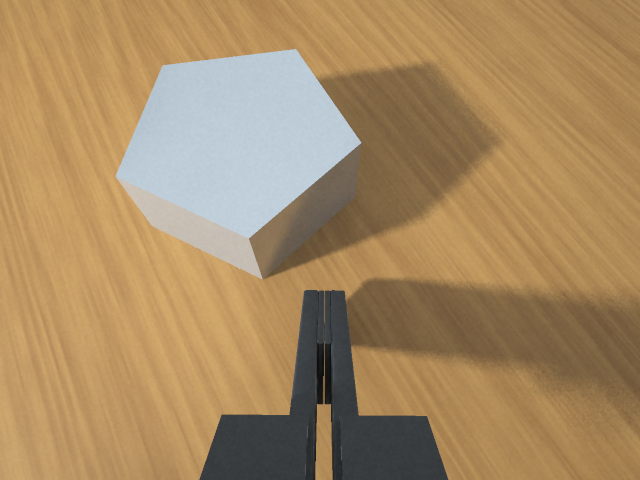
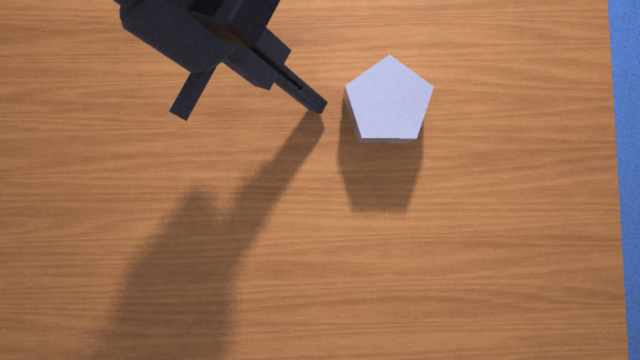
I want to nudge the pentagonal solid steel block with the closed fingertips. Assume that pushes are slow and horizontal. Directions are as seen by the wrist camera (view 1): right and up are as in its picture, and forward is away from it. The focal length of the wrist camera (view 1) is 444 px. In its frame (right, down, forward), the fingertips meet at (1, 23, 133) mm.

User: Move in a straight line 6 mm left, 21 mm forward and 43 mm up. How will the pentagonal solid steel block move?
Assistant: It slides, and turns counterclockwise by about 25° (seen from above).
